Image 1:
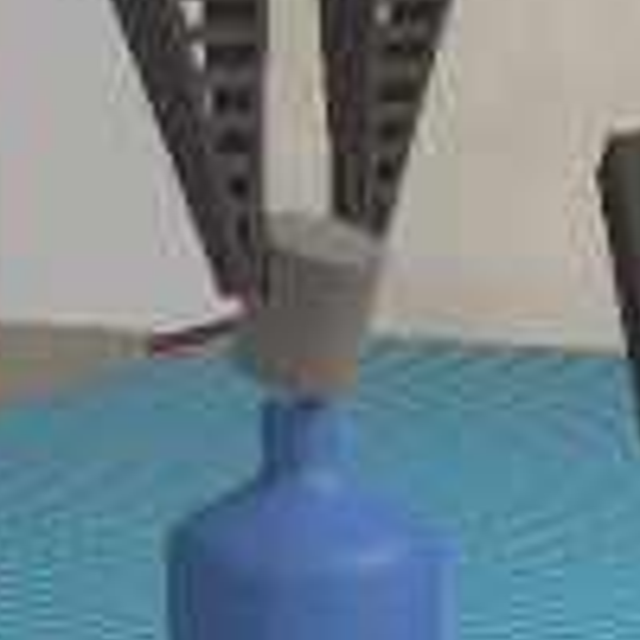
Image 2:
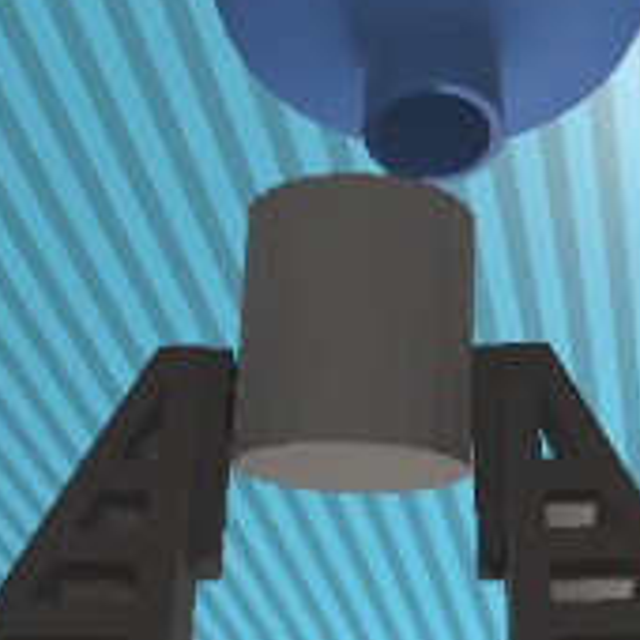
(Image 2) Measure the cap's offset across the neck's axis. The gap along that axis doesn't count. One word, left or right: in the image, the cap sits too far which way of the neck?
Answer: left

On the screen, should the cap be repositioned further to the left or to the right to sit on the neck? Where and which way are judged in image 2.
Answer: It should be repositioned further to the right.

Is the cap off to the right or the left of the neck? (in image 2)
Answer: It's off to the left.

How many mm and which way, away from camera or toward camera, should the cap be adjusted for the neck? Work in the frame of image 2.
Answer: 4.1 mm toward the camera.

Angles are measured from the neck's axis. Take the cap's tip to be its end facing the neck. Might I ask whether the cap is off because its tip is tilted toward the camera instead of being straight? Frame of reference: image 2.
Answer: Yes

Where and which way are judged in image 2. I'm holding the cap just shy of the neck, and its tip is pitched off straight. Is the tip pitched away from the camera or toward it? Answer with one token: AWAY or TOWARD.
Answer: TOWARD
